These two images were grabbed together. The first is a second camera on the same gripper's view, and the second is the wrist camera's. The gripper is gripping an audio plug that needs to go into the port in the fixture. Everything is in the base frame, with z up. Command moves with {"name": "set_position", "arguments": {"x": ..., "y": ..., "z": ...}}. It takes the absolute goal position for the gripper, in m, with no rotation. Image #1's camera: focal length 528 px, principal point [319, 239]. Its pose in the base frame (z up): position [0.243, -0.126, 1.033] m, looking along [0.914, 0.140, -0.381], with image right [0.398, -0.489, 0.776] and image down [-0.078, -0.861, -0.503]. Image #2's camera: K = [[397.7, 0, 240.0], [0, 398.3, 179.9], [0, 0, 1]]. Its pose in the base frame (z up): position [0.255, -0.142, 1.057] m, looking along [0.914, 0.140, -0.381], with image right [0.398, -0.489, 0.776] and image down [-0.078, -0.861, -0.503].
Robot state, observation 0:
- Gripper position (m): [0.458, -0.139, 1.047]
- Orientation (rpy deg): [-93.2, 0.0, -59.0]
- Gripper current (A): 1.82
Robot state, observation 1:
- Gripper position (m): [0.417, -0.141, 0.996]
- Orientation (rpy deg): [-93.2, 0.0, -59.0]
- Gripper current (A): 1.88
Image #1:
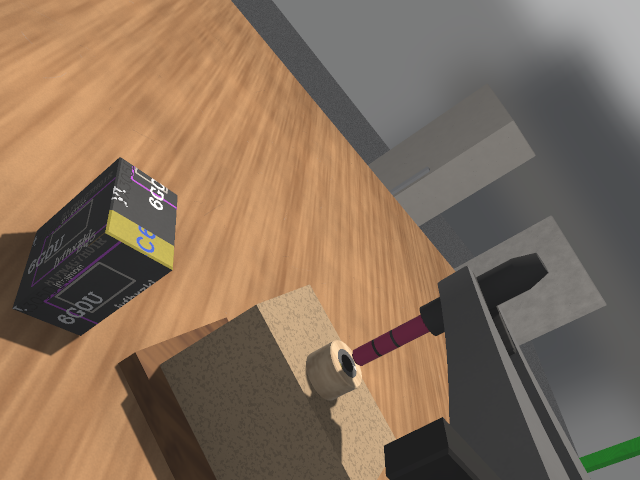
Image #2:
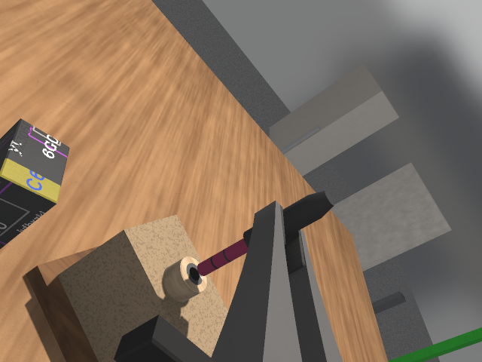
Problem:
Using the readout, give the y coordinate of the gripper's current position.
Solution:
-0.141
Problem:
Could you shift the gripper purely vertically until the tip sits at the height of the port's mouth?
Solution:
{"name": "set_position", "arguments": {"x": 0.417, "y": -0.141, "z": 0.992}}
